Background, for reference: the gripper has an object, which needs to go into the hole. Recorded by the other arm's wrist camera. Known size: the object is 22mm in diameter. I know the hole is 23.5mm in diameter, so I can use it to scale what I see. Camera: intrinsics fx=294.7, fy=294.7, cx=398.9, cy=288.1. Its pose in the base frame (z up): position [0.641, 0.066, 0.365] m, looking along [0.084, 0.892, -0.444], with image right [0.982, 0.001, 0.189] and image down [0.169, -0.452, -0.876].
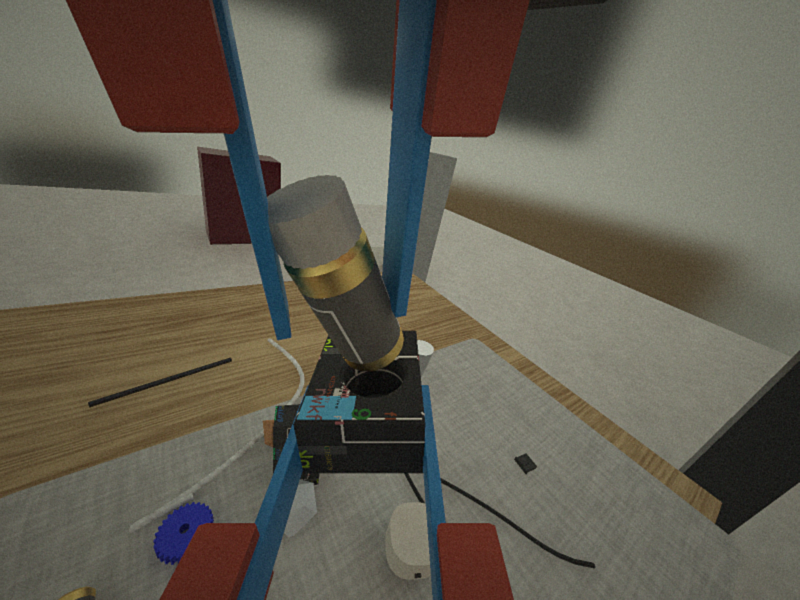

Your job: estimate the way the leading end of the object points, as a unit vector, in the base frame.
[0.40, 0.29, -0.87]
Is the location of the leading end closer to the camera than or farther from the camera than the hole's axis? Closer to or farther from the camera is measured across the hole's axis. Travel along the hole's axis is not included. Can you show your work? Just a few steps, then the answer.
Leading end at (374,346), hole at (374,371)
Gap along the axis ≈ 13.3 mm
Pushed straight in, it lands at (375,375)
Its miss has a component of 4.3 px closer to the camera
Scale that way ≈ 1.79 px/mm
Offset = 4.3 / 1.79 = 2.4 mm
Final answer: closer
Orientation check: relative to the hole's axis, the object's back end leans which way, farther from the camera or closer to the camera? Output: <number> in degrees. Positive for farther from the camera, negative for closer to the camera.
-18
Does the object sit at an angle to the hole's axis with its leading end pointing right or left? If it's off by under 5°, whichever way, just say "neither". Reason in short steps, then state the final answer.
Leading end at (374,346)
50 mm back along its center line: (315,228)
If it were straight, that would be at (368,201)
The difference has a component of 50.1 px left
At about 3.85 px/mm, that's 50.1 / 3.85 = 13.0 mm
Its back end leans asin(13.0 / 50) = 15° that way, so its leading end points right
Final answer: right
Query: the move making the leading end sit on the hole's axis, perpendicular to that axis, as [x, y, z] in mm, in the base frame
[-0.7, 2.3, -0.2]
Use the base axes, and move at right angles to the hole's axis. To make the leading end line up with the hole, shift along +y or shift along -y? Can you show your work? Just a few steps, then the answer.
Move right ≈ -0.5 mm, along [0.98, 0.11, 0.18]
Move farther from the camera ≈ 2.4 mm, along [-0.10, 0.99, -0.06]
y: -0.5 × 0.11 + 2.4 × 0.99 = 2.3 mm
Final answer: +y
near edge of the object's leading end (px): (377,367)
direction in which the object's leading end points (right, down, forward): [0.23, 0.70, 0.68]
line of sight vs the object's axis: 39°
